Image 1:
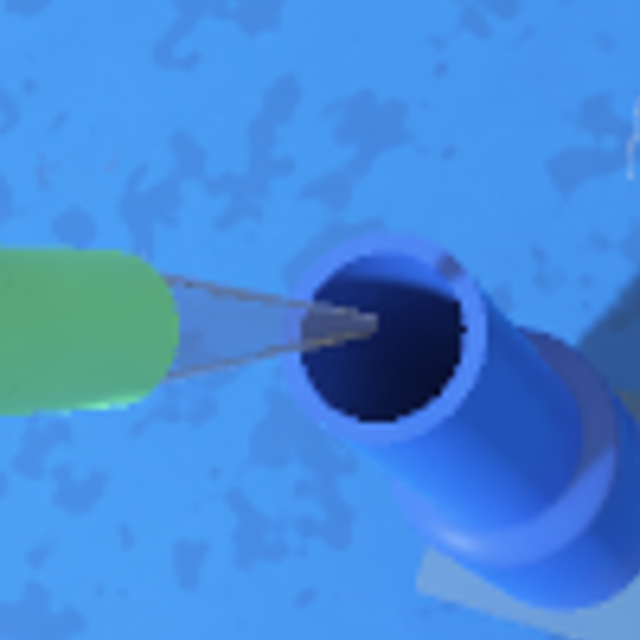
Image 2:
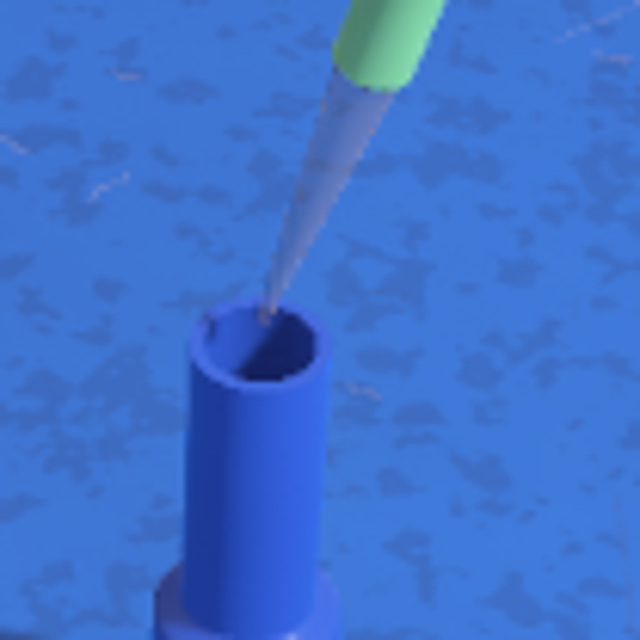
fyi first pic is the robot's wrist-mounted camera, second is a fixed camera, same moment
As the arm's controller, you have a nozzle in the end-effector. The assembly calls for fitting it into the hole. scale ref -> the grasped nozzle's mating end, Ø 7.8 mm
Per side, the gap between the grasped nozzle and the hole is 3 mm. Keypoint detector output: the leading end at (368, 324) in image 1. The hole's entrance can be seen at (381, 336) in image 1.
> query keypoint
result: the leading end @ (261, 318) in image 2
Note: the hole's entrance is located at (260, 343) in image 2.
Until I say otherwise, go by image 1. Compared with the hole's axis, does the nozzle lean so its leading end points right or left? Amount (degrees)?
8° right
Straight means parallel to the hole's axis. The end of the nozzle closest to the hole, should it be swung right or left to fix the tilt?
It should be swung left.
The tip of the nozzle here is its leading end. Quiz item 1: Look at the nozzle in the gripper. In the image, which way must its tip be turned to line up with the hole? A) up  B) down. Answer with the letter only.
B
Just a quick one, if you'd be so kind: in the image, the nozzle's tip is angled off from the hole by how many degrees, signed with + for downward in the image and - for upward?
-13°
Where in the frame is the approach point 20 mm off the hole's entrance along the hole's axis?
(306, 270)
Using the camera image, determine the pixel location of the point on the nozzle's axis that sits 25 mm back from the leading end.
(230, 326)
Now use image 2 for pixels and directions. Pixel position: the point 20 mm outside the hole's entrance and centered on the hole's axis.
(267, 215)
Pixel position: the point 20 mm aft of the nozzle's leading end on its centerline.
(312, 199)
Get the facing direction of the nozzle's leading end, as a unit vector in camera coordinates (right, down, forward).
[-0.25, 0.65, 0.72]
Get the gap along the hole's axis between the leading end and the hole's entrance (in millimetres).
4
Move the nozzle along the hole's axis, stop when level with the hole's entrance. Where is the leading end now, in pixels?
(260, 343)
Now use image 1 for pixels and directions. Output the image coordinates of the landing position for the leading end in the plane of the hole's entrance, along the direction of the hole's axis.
(382, 336)
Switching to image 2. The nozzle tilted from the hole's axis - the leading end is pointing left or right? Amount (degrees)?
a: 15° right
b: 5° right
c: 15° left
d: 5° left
c
